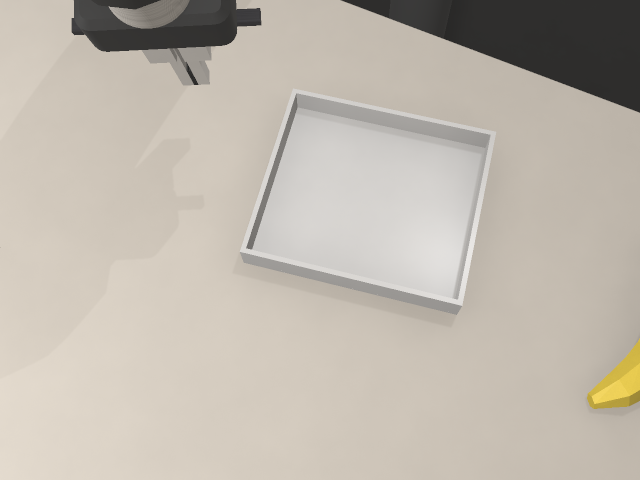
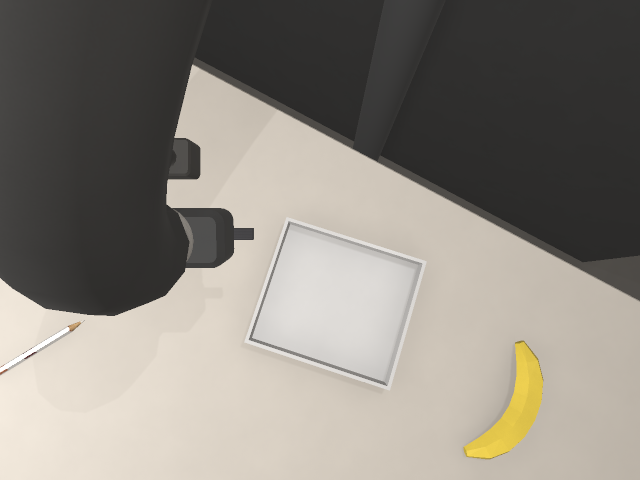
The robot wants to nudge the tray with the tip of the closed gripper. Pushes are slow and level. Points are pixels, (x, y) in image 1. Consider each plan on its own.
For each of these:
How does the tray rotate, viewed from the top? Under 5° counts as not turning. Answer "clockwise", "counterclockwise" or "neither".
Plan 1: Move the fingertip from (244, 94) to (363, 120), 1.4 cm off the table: clockwise
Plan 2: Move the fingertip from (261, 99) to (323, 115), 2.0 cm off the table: clockwise
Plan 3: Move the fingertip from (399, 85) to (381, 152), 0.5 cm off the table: neither
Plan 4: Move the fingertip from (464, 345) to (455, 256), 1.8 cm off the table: counterclockwise
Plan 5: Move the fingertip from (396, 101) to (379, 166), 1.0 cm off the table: neither
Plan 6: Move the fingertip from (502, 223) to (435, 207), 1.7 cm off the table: neither
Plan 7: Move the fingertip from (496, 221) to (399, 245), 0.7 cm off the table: clockwise
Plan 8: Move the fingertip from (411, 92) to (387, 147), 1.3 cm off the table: neither
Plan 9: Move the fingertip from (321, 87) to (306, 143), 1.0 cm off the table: counterclockwise
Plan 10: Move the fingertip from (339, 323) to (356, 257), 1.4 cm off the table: neither
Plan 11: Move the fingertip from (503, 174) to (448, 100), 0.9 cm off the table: counterclockwise
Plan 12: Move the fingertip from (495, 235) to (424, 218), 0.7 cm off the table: neither
